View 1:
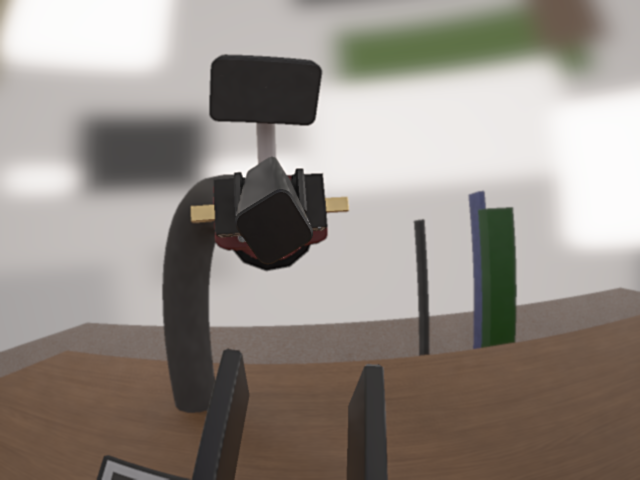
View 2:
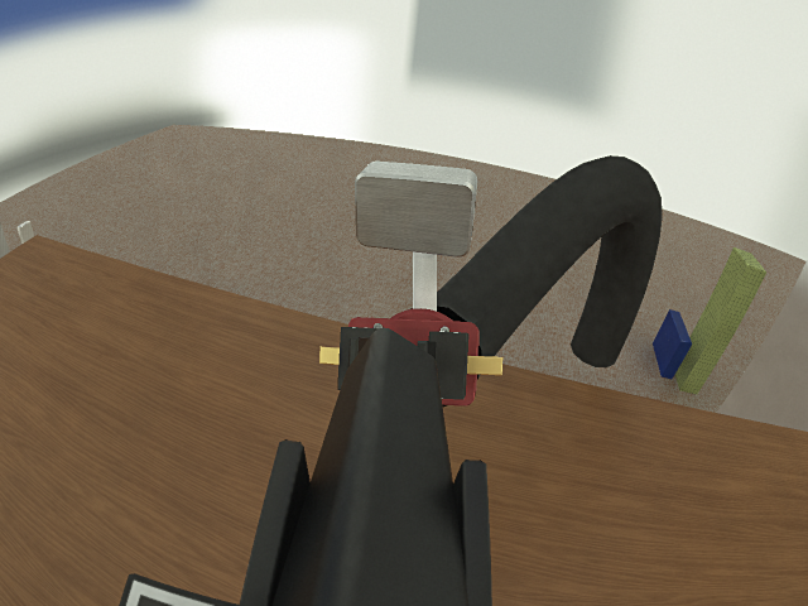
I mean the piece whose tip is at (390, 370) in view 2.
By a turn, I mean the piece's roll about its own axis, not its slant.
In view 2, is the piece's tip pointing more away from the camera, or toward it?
Away

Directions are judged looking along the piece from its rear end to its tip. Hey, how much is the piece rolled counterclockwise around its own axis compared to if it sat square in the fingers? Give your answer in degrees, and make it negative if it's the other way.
-28

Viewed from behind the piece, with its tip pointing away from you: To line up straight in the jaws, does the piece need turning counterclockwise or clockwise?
Counterclockwise

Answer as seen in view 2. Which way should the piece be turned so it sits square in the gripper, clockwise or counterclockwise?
Counterclockwise

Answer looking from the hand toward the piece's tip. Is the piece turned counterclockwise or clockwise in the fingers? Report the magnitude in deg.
Clockwise, 28 degrees
